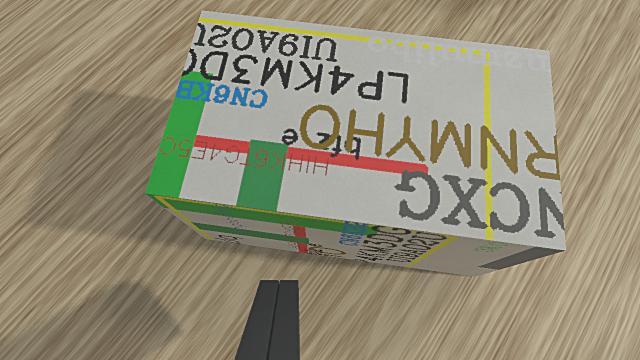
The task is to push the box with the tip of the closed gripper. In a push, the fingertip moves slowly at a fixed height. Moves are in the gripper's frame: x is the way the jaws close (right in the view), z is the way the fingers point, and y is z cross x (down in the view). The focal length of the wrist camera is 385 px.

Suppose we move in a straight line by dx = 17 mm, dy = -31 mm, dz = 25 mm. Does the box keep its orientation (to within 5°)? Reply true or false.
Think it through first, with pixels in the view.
The push goes from (280, 314) to (336, 181).
In the view, it goes mostly up.
The center of mass is at (353, 158). Projected to the push's height, it's at (357, 141).
The push's line passes through the center of mass.
Pushing up, through the center of mass, slides it with almost no turn.
Answer: true

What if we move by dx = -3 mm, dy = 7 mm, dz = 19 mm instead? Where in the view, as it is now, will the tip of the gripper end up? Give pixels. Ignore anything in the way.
(276, 295)

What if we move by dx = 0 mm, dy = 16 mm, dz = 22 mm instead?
(287, 311)

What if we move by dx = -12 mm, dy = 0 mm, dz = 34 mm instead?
(254, 253)

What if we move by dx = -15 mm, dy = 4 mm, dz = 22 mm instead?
(241, 280)

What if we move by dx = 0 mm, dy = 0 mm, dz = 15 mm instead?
(284, 282)

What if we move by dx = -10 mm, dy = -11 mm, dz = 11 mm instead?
(249, 259)

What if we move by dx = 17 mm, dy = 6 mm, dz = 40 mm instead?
(333, 257)
